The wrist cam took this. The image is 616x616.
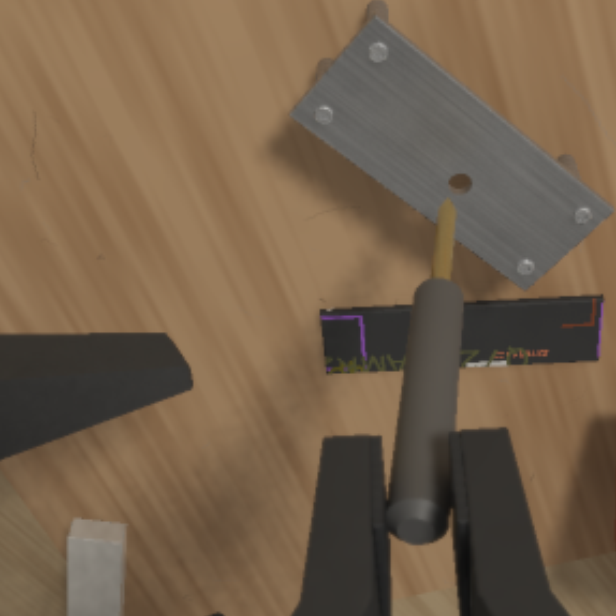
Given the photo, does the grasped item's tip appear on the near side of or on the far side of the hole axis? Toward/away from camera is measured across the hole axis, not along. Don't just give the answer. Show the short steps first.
Leading end at [448, 198], hole at [460, 184]
Gap along the axis ≈ 9.7 mm
Pushed straight in, it lands at [445, 177]
Its miss has a component of 8.6 px to the near side
Scale that way ≈ 3.88 px/mm
Offset = 8.6 / 3.88 = 2.2 mm
Final answer: Near side
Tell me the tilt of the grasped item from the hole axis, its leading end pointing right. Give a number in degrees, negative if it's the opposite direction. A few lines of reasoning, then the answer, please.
Leading end at [448, 198]
50 mm back along its center line: [435, 332]
If it were straight, that would be at [465, 332]
The difference has a component of 30.2 px left
At about 5.51 px/mm, that's 30.2 / 5.51 = 5.5 mm
Its tail end leans asin(5.5 / 50) = 6° that way, so its leading end points right
Final answer: 6
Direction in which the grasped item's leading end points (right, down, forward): [0.12, -0.58, 0.81]
